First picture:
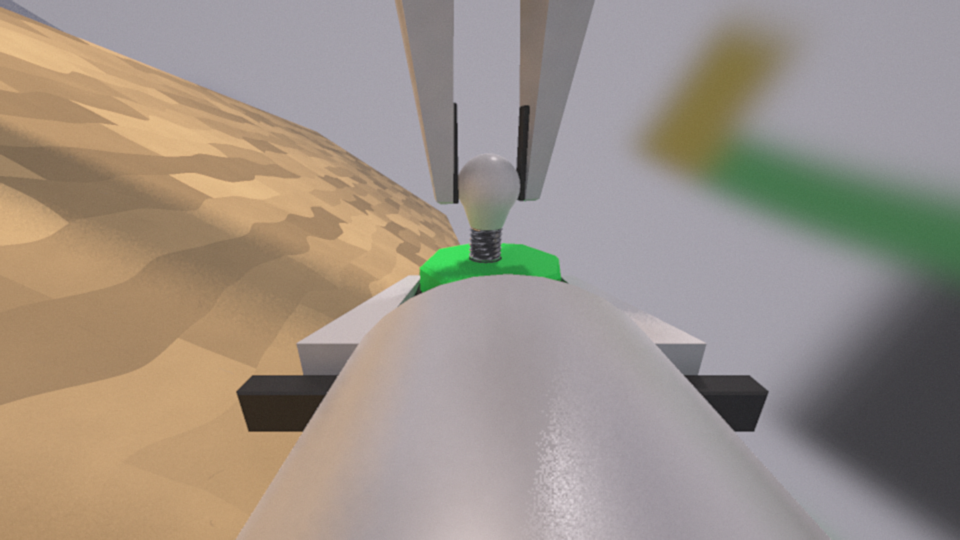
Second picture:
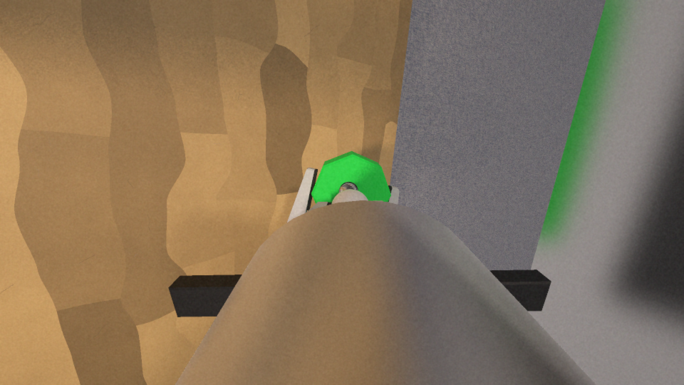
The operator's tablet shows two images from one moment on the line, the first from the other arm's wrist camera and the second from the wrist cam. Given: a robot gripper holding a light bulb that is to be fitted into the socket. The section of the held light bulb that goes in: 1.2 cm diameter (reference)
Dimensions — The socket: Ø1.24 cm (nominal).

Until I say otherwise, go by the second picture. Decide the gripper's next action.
Tilt the light bulb's tail end 5° towards the camera, pivoting on its leading end. Then slide it straight in.
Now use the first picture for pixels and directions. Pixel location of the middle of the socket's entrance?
(485, 257)
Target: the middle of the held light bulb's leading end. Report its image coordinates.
(484, 255)
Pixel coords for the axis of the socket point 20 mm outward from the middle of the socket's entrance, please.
(485, 203)
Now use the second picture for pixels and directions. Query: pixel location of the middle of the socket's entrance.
(348, 191)
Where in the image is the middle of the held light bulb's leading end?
(348, 191)
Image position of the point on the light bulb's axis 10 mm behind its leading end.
(349, 197)
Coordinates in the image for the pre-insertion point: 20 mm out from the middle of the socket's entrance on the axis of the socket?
(349, 201)
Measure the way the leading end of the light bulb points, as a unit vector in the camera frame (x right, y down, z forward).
[-0.02, -0.38, 0.92]
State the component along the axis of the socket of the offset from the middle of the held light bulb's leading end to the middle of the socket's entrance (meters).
0.0007 m
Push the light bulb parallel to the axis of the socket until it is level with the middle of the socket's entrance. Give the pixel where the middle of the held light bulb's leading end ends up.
(348, 190)
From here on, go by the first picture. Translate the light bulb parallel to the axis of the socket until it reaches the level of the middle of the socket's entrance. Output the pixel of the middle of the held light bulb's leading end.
(484, 257)
